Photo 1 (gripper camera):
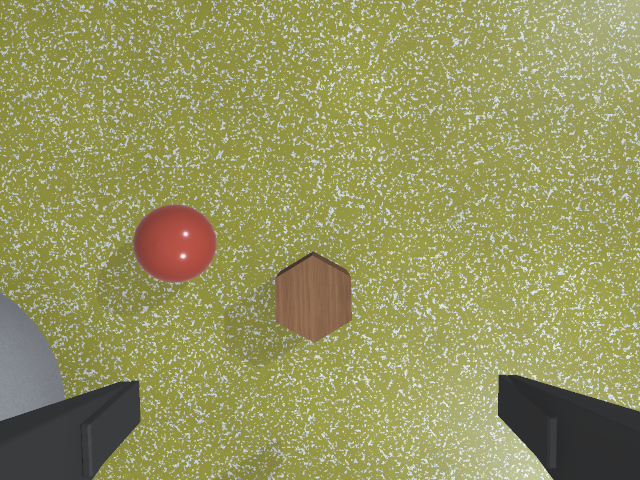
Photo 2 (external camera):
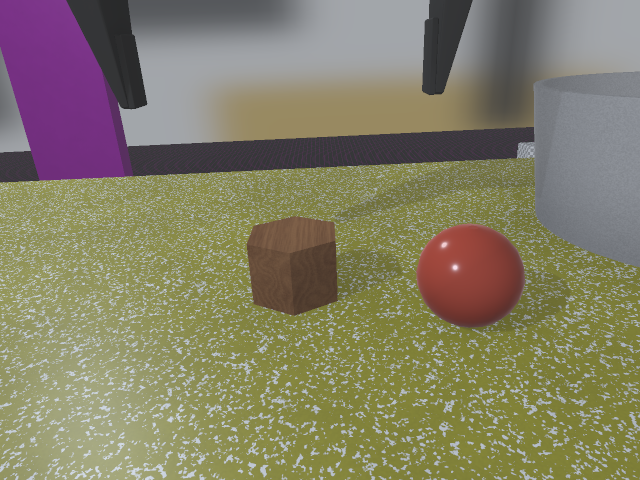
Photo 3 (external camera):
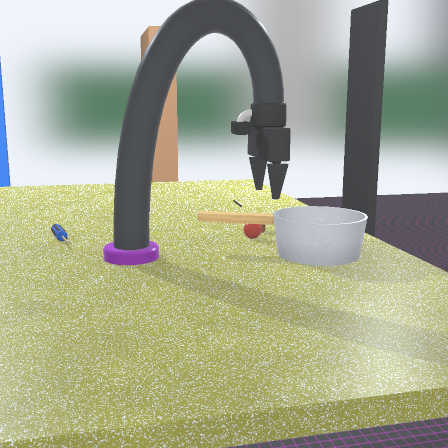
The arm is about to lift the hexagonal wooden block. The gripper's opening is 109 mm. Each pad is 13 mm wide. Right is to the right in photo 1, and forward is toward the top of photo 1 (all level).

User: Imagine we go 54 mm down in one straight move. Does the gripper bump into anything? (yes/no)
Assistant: no
